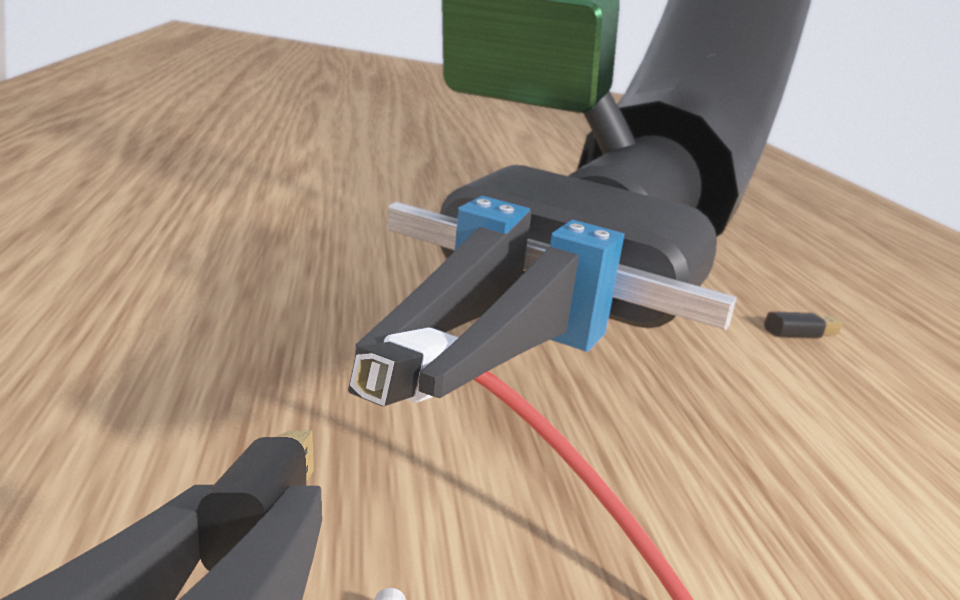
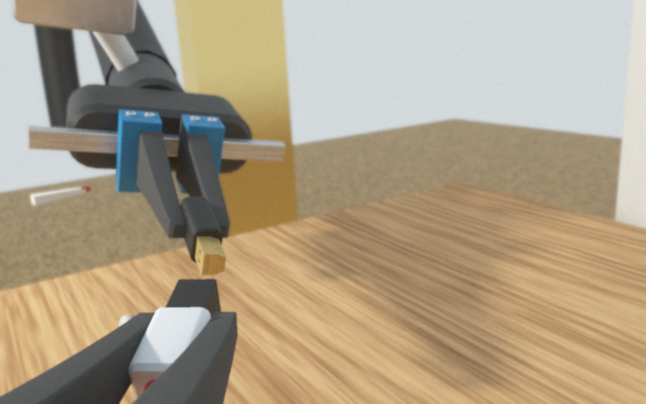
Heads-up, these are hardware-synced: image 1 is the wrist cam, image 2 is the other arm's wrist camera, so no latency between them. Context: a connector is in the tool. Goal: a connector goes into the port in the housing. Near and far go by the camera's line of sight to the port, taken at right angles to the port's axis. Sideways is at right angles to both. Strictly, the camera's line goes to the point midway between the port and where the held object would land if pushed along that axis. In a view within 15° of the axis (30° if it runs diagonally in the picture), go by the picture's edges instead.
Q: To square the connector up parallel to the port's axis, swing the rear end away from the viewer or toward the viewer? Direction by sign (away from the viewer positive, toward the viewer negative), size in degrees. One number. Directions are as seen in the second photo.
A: -10
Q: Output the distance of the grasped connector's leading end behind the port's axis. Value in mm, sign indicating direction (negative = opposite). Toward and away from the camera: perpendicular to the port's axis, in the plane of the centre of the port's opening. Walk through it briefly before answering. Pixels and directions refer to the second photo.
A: The second photo: tip at (214, 264), port at (199, 296)
The first photo: tip at (294, 450), port at (371, 376)
Let g be the gap along the axis, d the offset away from the second photo's camera, and s the offset to the right in the second photo
s ≈ 0.5 mm
In the second photo it looks 10.8 mm out along the axis: 0.62 g - 0.78 d = 10.8
In the first photo it looks 9.9 mm across the axis (down is positive): 0.99 d - 0.1 s = 9.9
Solving: g = 30.1 mm, d = 10.1 mm
=> +10.1
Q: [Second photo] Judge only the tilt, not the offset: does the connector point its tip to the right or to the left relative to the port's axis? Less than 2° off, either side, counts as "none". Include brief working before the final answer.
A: Tip at (214, 264)
30 mm back along its center line: (197, 222)
If it were straight, that would be at (231, 219)
The difference has a component of 30.8 px to the left
At about 2.78 px/mm, that's 30.8 / 2.78 = 11.1 mm
Its rear end leans asin(11.1 / 30) = 22° that way, so its tip points to the right
=> Right
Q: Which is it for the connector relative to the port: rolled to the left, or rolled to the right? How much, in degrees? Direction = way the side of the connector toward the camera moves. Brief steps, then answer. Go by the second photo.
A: Across its tip, its midline runs from (202, 264) to (225, 264)
Matched to the port, that would run from (202, 267) to (225, 261)
So it's rolled about 14° to the right
=> Right, 14°
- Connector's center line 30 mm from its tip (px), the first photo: (248, 511)
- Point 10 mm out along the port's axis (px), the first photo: (346, 383)
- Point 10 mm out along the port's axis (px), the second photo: (208, 275)
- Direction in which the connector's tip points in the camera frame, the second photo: [0.36, 0.42, -0.84]
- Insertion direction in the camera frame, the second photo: [-0.05, 0.45, -0.89]
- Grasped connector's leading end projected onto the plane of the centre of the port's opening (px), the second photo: (190, 324)
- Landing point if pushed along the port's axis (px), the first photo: (376, 421)
